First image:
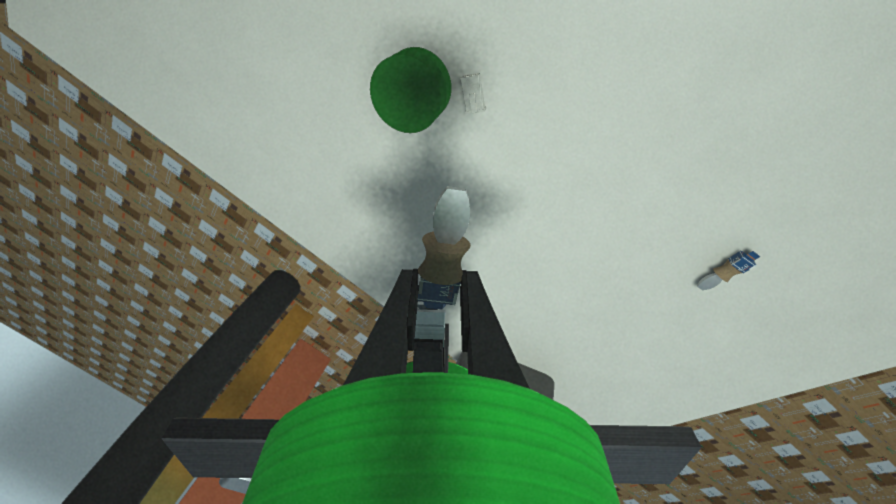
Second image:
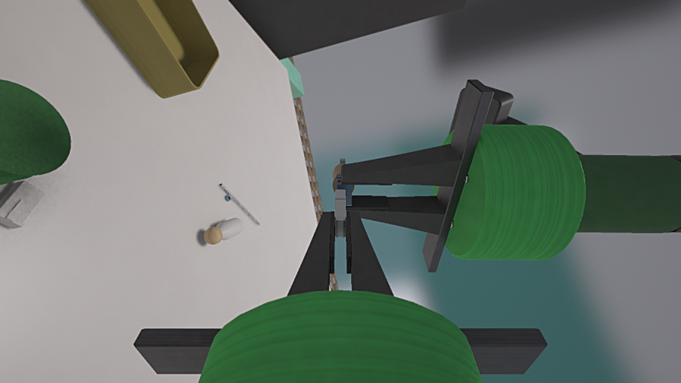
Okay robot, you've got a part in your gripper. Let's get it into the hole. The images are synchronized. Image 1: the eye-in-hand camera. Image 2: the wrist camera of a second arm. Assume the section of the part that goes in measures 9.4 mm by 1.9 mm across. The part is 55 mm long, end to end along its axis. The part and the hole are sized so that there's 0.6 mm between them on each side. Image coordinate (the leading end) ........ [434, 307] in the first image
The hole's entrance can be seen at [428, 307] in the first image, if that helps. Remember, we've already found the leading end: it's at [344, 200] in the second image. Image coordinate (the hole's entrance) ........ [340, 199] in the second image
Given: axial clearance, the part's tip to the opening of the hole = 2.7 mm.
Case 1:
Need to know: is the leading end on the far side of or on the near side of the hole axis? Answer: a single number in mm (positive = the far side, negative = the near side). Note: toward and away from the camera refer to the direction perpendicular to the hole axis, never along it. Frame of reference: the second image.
2.6
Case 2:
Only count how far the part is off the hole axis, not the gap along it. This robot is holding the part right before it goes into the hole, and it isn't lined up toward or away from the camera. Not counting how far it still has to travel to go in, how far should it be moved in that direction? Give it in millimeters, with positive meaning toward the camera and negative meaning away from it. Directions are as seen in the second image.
+2.6 mm
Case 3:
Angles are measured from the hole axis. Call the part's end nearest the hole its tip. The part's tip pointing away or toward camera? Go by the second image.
toward
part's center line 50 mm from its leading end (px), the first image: [453, 202]
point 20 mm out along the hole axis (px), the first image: [428, 271]
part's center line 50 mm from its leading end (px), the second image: [342, 165]
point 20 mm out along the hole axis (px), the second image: [340, 180]
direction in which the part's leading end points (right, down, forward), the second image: [0.03, 0.49, -0.87]
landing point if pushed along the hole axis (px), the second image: [344, 203]
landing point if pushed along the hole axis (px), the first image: [434, 311]
